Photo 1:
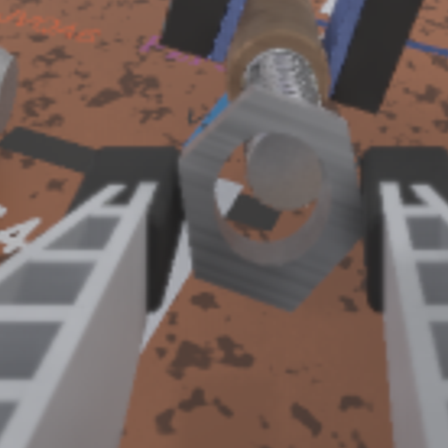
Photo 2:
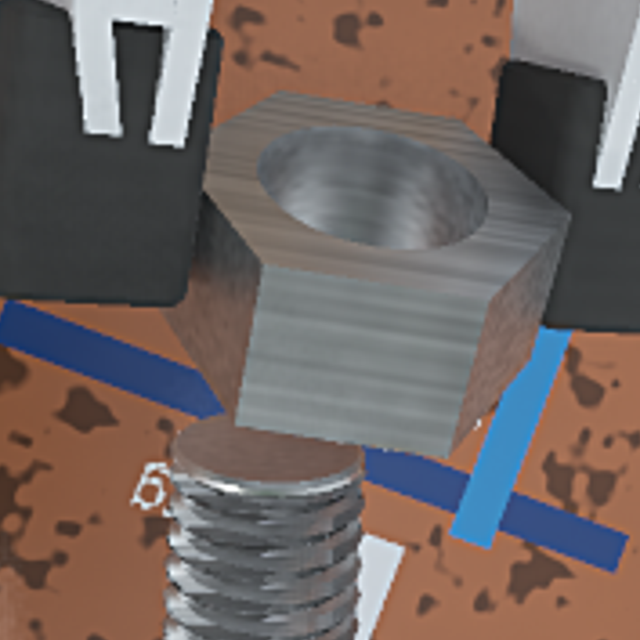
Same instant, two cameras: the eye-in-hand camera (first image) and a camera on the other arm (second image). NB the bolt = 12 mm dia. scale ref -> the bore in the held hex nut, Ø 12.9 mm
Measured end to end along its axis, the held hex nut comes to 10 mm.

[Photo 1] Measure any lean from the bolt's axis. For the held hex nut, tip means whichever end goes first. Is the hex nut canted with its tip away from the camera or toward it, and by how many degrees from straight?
Tip away from the camera, 20°
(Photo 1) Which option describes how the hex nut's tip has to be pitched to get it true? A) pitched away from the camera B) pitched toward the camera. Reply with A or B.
B
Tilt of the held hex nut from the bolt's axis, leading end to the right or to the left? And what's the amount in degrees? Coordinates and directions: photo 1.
left, 2°
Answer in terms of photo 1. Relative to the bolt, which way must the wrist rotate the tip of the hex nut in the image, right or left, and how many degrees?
Right, 2 degrees
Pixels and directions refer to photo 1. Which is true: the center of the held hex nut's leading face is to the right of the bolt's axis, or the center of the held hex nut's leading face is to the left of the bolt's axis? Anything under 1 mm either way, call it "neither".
left
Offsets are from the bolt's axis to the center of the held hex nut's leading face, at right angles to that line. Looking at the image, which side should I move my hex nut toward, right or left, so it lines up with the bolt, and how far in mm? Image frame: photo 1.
Right, 2.9 mm
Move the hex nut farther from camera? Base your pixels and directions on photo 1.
Yes
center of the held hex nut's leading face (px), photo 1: x=268, y=180
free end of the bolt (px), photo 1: x=289, y=167
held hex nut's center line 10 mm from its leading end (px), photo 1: x=272, y=196
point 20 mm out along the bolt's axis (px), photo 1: x=303, y=268
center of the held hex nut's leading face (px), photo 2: x=340, y=333
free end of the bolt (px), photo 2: x=268, y=444
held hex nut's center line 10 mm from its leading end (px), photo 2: x=371, y=186
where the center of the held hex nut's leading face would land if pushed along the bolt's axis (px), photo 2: x=334, y=456
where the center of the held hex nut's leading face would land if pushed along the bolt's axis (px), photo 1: x=265, y=149
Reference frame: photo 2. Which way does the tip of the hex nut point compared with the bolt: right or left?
Left
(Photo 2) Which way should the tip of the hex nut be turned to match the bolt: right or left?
Right
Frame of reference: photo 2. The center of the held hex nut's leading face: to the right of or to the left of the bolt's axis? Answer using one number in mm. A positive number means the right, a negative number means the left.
3.9
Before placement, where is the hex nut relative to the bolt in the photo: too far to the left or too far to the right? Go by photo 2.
It's too far to the right.
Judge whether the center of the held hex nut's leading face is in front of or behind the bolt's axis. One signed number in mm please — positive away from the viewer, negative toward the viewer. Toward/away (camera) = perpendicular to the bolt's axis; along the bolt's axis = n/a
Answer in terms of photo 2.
-1.2
